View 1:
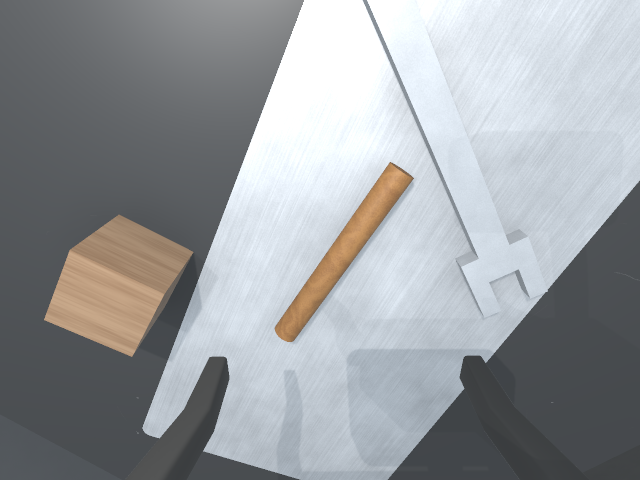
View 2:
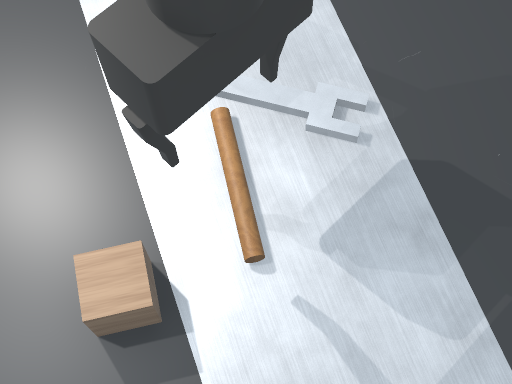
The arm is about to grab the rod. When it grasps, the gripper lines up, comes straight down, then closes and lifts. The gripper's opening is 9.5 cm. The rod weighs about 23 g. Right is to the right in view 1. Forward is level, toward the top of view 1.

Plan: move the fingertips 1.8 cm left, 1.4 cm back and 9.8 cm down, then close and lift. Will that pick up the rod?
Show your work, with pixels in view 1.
Open fingertips: [236, 276] and [379, 275]
Their height above the table: 2.3 cm
Way in: clear.
Between the pads: nothing. They close 0.5 cm short of it.
Answer: No.
